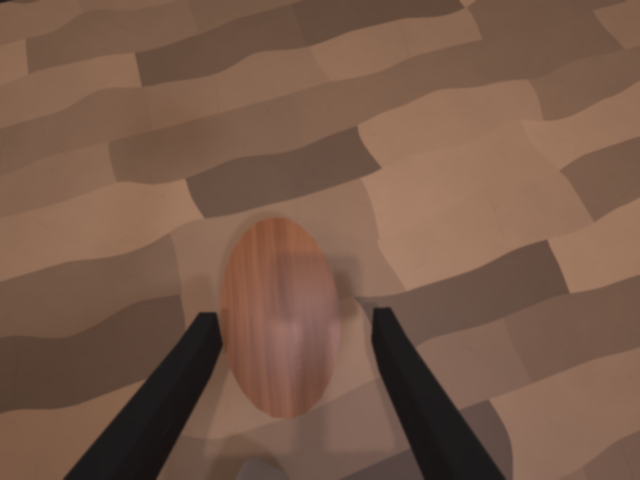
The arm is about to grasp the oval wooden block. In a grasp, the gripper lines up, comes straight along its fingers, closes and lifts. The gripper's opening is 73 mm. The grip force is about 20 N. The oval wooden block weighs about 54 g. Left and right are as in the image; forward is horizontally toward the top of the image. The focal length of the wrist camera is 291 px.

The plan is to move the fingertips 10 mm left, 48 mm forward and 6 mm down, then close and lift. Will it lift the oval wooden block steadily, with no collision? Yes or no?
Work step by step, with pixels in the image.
Open fingertips: [214, 237] and [348, 234]
Their height above the table: 26 mm
Way in: clear.
Between the pads: nothing. They close 3 mm short of it.
Answer: No
